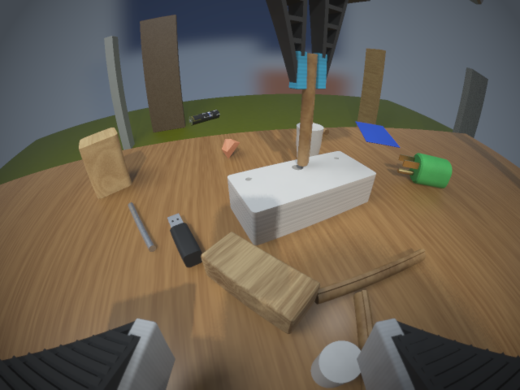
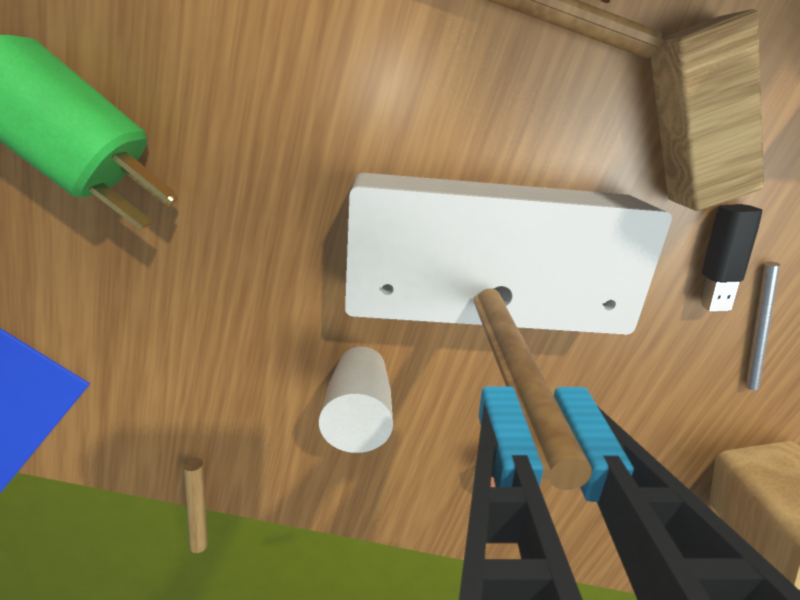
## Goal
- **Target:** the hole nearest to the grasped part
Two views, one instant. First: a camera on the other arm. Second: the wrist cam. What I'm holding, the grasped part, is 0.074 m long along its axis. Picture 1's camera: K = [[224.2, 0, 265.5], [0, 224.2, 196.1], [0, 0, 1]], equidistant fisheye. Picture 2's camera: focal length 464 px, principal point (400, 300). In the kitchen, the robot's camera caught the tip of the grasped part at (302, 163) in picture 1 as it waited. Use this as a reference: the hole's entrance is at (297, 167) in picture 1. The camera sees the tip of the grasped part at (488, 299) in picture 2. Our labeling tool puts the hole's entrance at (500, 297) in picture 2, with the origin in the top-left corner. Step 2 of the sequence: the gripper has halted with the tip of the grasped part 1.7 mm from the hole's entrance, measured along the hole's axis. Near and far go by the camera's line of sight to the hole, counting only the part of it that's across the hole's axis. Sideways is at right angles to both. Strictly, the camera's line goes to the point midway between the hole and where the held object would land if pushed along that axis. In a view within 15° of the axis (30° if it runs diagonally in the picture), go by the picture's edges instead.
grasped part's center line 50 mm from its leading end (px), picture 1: (308, 91)
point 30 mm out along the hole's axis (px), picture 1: (300, 125)
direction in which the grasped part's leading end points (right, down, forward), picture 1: [-0.01, 0.82, 0.58]
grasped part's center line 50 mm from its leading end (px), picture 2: (532, 393)
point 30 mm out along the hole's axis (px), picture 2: (524, 344)
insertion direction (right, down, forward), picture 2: [-0.02, -0.42, 0.91]
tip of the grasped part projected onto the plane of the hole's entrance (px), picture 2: (487, 296)
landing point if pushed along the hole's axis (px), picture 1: (302, 166)
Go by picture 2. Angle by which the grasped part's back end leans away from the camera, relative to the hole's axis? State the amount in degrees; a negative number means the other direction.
0
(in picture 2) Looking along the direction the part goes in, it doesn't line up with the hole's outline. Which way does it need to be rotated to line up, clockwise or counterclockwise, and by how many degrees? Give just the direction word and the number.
clockwise 4
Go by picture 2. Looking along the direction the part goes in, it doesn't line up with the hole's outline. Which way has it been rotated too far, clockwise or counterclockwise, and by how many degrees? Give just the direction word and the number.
counterclockwise 4
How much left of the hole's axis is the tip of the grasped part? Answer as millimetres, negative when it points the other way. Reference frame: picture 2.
3.4
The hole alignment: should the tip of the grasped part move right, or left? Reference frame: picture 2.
right
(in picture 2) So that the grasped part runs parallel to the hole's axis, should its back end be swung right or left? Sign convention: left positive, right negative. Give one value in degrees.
0
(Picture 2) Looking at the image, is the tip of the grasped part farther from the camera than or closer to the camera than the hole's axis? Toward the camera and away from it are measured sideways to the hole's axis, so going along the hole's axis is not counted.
closer
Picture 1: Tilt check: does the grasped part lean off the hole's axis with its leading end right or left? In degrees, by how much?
0°
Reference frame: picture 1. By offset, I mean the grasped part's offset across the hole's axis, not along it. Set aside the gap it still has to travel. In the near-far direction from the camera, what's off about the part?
It's too far from the camera.
